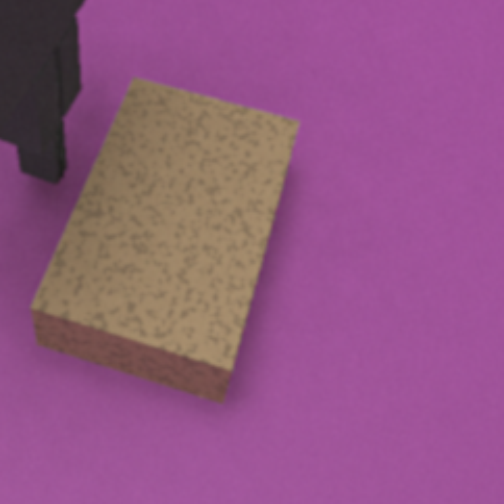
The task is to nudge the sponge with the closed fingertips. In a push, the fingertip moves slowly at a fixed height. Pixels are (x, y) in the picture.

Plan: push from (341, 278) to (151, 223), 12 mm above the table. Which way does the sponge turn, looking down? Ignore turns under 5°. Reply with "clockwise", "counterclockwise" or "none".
none
